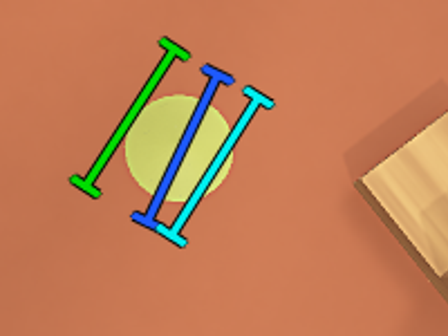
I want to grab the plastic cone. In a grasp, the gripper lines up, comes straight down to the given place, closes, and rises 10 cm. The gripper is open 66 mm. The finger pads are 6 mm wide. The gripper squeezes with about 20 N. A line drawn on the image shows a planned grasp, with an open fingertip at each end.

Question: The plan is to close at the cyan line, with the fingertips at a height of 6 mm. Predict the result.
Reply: The fingers miss it, and close on air.
